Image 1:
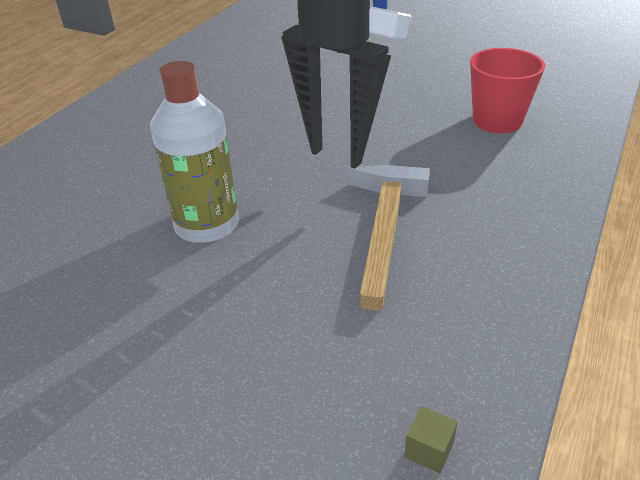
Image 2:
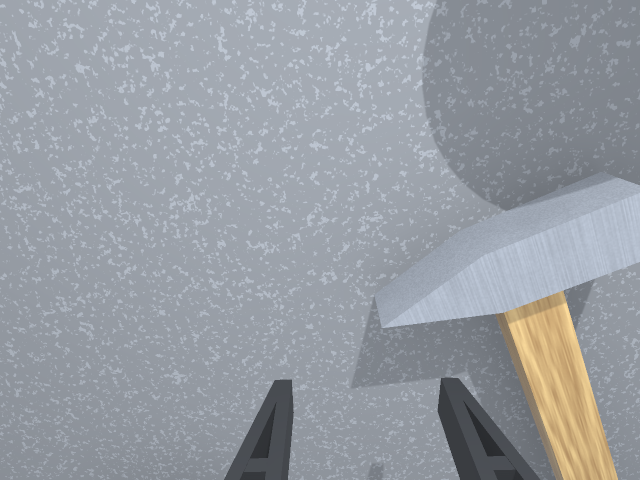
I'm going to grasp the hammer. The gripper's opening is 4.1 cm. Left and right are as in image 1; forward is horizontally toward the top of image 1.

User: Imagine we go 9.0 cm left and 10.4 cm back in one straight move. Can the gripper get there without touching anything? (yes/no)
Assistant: no
